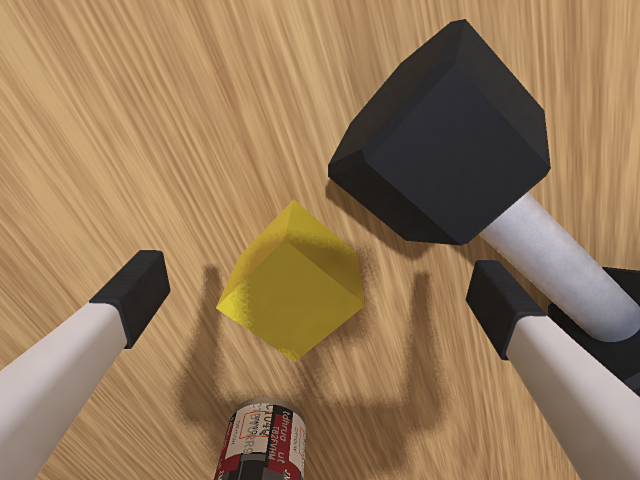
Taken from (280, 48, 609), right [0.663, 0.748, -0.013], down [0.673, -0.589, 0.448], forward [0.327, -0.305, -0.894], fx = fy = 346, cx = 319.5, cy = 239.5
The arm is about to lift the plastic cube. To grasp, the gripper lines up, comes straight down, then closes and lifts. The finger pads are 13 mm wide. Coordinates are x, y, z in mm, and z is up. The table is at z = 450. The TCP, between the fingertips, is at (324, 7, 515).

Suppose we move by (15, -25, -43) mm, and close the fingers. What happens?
It's held firmly, and lifts cleanly.

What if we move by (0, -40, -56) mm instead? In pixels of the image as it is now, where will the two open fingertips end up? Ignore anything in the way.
(163, 257) and (357, 263)

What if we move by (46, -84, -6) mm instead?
(141, 434) and (355, 441)

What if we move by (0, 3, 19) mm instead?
(145, 302) and (504, 313)

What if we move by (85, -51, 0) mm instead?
(251, 457) and (469, 464)
